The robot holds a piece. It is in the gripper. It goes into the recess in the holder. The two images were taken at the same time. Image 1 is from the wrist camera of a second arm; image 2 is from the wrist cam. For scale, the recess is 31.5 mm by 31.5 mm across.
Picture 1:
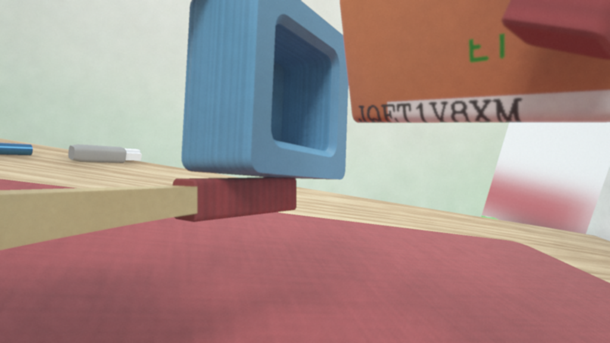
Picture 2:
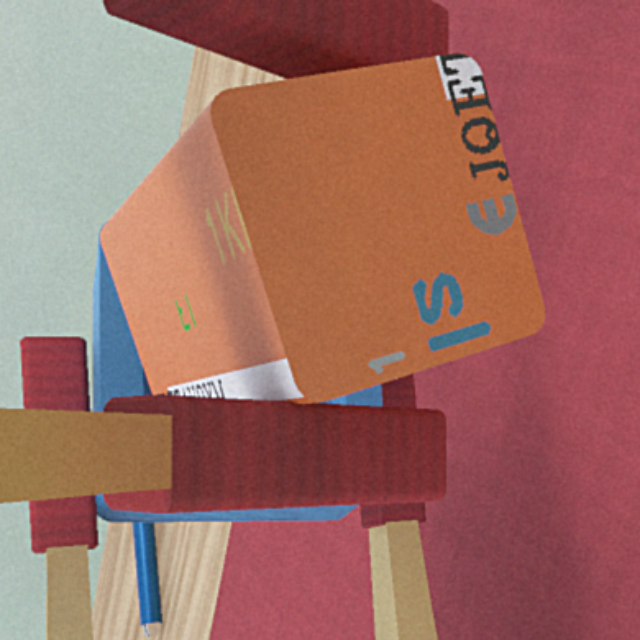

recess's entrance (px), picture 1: (310,92)
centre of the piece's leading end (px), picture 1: (385,56)
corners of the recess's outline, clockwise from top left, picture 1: (280,18), (337,57), (333,151), (275,138)
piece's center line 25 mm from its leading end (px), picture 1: (482,39)
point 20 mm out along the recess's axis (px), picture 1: (374,84)
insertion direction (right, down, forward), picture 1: [-0.84, -0.01, 0.54]
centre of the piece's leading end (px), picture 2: (226,301)
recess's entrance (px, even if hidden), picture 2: (247,357)
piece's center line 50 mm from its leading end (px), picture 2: (347,243)
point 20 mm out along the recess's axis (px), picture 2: (269,313)
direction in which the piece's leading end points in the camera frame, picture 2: [-0.49, -0.02, 0.87]
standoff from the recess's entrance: 23 mm
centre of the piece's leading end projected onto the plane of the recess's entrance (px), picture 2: (205,353)
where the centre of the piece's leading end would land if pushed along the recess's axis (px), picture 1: (311,68)

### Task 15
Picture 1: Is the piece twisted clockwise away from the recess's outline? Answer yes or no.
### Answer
No

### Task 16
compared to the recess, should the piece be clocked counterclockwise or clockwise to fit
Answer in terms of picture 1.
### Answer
clockwise

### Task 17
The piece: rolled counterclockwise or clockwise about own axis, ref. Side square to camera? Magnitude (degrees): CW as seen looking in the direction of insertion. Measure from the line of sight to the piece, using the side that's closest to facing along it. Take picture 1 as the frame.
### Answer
clockwise, 2°

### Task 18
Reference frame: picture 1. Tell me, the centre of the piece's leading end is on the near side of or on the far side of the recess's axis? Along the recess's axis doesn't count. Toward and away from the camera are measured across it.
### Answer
far side

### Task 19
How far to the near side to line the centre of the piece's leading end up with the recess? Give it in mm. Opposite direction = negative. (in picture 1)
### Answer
3

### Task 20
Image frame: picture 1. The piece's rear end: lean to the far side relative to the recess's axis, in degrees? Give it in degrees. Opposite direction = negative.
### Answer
-17

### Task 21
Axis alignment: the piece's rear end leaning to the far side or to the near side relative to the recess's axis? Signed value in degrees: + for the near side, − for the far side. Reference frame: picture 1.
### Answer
17

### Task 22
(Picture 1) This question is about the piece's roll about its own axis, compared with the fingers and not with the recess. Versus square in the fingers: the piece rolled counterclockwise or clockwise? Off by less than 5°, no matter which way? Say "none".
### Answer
counterclockwise

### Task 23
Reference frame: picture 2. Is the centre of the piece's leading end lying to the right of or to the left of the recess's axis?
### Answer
left

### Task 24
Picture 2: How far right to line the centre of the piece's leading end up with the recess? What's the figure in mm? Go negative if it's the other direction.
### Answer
7
